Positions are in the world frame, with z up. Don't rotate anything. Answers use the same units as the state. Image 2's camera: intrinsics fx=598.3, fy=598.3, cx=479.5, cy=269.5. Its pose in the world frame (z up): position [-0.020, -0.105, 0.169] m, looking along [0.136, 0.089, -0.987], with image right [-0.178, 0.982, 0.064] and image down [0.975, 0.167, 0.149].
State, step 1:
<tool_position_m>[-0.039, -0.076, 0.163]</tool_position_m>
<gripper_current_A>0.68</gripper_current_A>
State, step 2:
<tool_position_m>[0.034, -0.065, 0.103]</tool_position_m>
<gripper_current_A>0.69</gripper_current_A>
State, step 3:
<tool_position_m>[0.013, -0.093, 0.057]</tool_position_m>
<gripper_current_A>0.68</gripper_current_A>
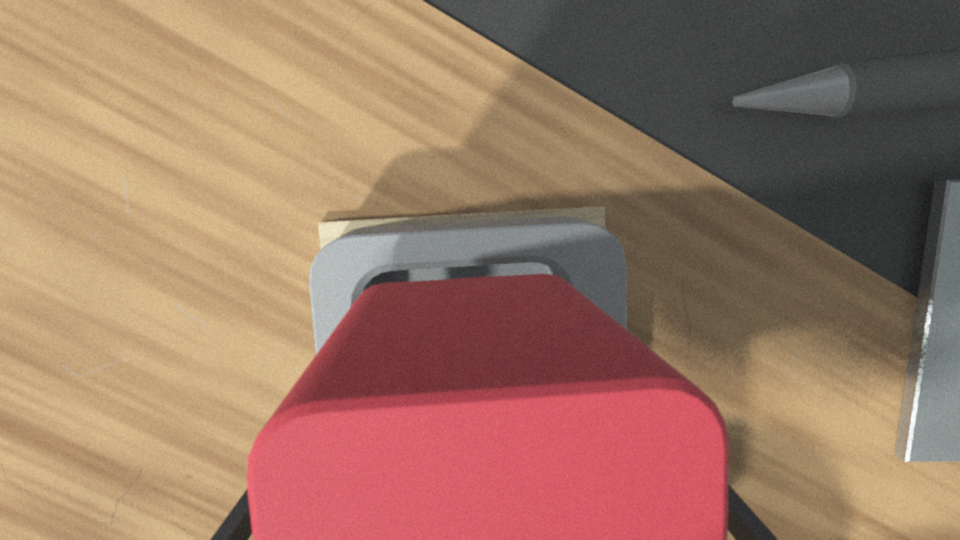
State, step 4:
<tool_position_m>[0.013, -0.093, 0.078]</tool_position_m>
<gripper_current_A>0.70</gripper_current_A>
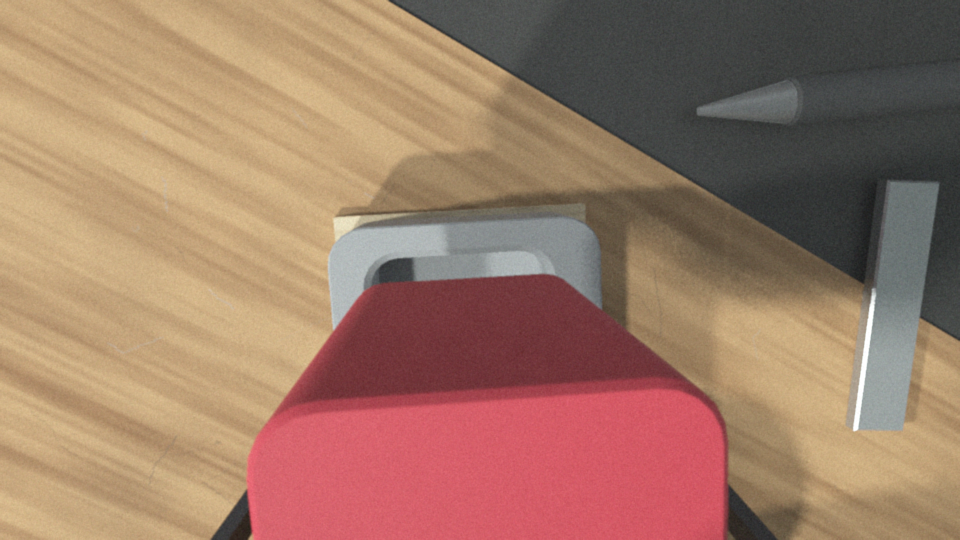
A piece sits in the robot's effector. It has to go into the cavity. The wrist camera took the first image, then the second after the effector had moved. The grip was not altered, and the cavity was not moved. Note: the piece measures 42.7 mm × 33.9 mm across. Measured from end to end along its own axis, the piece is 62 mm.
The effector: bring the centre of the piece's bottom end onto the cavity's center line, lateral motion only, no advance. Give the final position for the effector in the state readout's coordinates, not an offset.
[0.013, -0.093, 0.078]

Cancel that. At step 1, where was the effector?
[-0.039, -0.076, 0.163]

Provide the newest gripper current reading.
0.70 A

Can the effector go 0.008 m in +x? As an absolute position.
[0.021, -0.093, 0.078]
